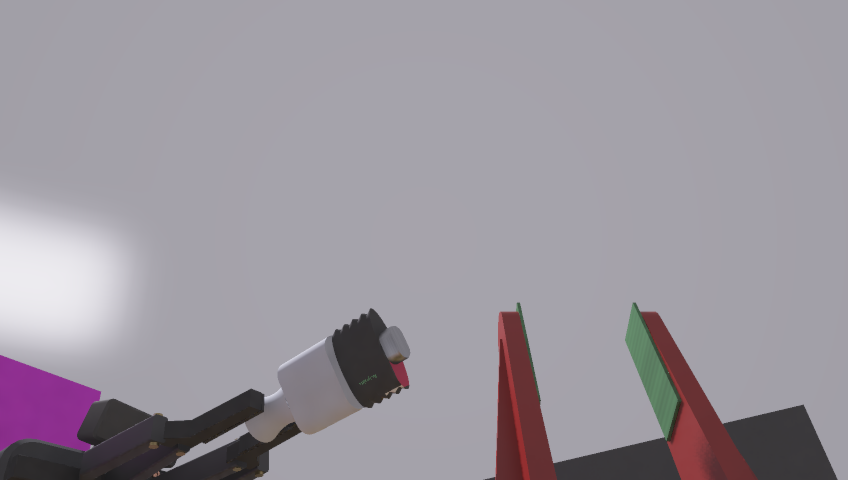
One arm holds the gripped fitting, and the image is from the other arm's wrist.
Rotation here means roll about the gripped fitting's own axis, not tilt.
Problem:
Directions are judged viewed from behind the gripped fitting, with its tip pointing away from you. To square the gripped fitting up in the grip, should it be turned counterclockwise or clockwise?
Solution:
Counterclockwise
